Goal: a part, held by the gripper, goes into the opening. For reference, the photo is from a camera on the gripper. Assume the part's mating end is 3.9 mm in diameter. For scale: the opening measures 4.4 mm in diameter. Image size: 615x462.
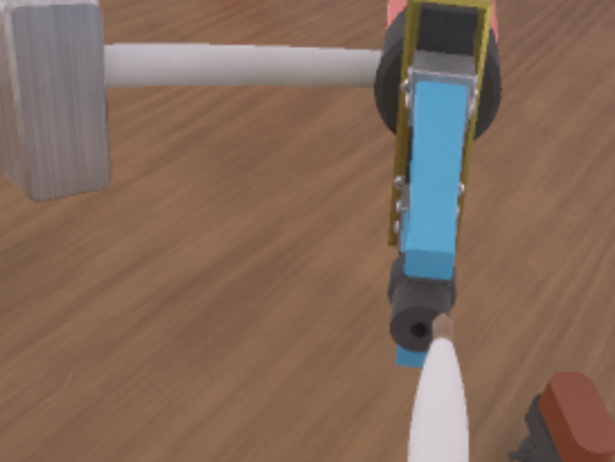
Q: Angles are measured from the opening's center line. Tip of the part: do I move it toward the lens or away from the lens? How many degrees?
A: Toward the lens, 2°
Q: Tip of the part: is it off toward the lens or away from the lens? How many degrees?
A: Away from the lens, 2°
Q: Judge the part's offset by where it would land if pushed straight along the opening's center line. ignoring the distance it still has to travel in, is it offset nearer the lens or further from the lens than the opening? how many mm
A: nearer the lens, 6.1 mm
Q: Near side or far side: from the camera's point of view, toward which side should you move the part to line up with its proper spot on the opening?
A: Far side
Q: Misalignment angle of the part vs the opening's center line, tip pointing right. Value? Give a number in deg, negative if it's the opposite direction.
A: 0
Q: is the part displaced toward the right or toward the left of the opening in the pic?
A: toward the right
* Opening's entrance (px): (419, 330)
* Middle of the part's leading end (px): (443, 316)
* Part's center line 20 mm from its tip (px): (441, 374)
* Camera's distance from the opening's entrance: 18.1 cm
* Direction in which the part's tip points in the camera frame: [0.04, -0.61, 0.79]
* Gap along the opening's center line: 2.4 mm
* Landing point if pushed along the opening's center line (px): (443, 310)
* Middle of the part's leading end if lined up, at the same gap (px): (419, 336)
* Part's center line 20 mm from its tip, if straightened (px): (441, 376)
